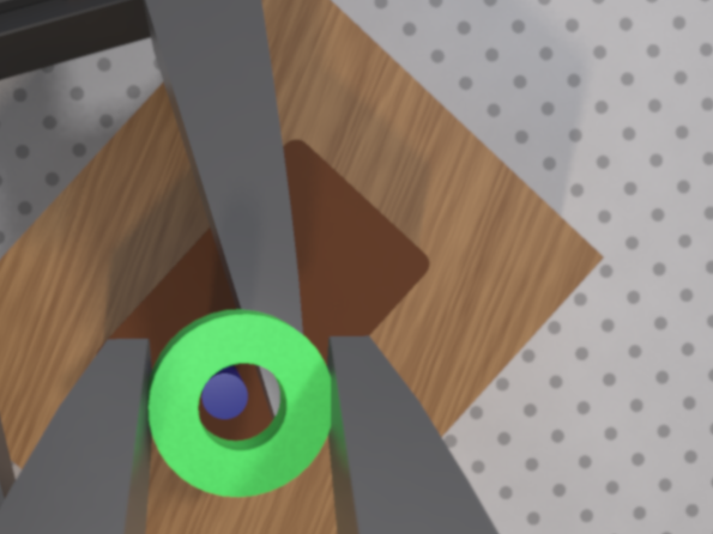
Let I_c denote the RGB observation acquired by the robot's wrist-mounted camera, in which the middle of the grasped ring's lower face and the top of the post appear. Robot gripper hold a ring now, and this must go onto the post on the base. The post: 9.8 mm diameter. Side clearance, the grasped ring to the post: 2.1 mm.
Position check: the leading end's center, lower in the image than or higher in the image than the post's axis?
Higher

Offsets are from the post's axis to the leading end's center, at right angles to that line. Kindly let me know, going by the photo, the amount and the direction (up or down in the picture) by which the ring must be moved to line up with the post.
Down, 5 mm

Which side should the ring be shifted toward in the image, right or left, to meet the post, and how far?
Left, 1 mm

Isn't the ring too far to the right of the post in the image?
Yes

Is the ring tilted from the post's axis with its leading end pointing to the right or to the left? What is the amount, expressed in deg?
Left, 7°

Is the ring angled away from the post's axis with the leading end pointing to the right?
No

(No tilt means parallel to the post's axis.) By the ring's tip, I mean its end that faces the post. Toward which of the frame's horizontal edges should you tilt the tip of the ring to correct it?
Toward the bottom edge

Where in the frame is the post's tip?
[224, 396]

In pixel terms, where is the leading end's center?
[237, 398]

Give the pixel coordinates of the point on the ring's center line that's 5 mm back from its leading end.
[242, 406]

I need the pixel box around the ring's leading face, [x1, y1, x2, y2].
[146, 309, 324, 485]

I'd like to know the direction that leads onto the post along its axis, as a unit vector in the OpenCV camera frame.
[-0.05, -0.02, 1.00]

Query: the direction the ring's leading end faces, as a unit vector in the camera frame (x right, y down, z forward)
[-0.17, -0.15, 0.97]

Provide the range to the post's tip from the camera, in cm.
20.8 cm

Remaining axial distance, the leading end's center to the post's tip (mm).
Unclear from nearly end-on: about 38 to 60 mm. A side view would settle it.

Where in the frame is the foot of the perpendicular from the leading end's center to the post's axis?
[232, 428]

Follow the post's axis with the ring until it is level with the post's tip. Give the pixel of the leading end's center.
[228, 374]

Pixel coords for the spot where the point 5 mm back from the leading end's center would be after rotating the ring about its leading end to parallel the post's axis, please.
[238, 401]
